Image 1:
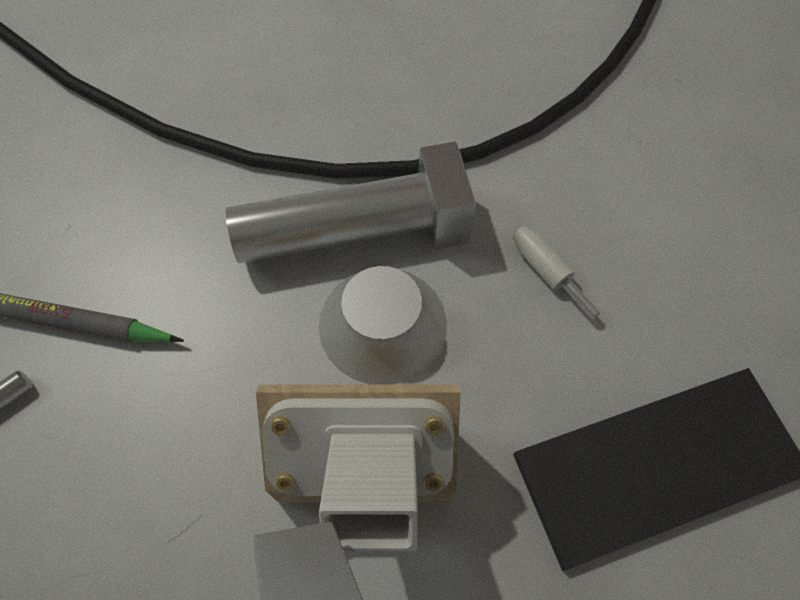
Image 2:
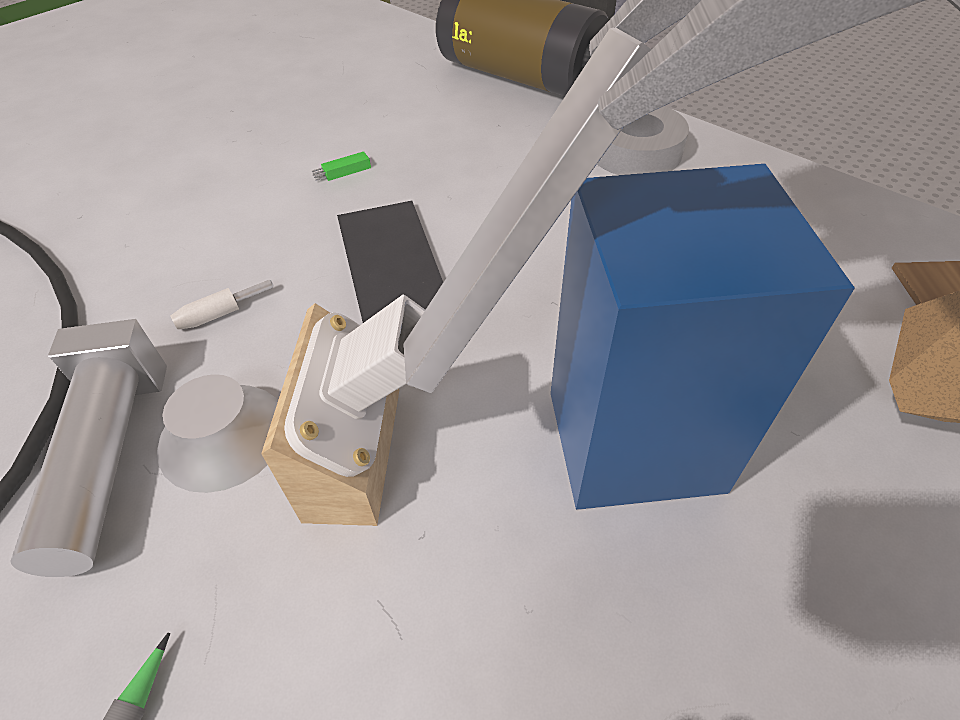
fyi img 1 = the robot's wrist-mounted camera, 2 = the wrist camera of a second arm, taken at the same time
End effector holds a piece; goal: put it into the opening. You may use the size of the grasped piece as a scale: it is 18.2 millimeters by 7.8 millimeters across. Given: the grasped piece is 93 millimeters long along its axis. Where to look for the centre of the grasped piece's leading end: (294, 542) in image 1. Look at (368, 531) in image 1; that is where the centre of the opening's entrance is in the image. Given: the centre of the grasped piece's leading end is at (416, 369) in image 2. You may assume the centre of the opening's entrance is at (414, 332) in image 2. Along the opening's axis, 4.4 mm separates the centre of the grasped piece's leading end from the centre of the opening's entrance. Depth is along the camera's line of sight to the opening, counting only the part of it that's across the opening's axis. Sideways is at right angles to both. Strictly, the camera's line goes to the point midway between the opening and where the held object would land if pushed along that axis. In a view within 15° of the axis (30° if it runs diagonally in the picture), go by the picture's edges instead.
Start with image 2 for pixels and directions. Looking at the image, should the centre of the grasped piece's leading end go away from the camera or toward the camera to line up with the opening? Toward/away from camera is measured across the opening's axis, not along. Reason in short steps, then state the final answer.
Image 2: tip at (416, 369), opening at (414, 332)
Image 1: tip at (294, 542), opening at (368, 531)
Let g be the gap along the axis, d the offset away from image 2's camera, and s the offset downward in image 2
s ≈ 9.1 mm
In image 2 it looks -5.3 mm out along the axis: 0.8 g + 0.6 d - 0.02 s = -5.3
In image 1 it looks -17.0 mm across the axis (right is positive): 0.85 d - 0.52 s = -17.0
Solving: g = 4.4 mm, d = -14.4 mm
Answer: away
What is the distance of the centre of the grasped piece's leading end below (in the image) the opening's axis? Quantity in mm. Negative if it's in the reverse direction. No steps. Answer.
+9.1
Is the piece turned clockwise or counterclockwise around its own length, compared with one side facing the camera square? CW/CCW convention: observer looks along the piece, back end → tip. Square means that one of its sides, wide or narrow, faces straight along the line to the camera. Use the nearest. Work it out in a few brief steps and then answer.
Across its tip, its midline runs from (405, 365) to (426, 373)
Square to the camera, that would run from (406, 362) to (425, 376)
So it's rolled about 23° counterclockwise
Answer: counterclockwise
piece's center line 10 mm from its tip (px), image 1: (300, 565)
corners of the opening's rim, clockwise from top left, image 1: (327, 516), (408, 516), (408, 545), (329, 545)
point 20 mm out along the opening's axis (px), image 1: (364, 599)
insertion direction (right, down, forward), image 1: [0.00, -0.39, 0.92]
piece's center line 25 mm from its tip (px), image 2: (463, 299)
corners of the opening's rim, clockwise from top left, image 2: (407, 301), (428, 316), (422, 364), (399, 349)
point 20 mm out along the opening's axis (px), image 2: (462, 300)
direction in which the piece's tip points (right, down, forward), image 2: [-0.53, 0.71, 0.46]
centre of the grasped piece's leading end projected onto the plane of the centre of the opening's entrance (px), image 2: (405, 375)
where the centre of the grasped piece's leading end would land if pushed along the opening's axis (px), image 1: (297, 528)
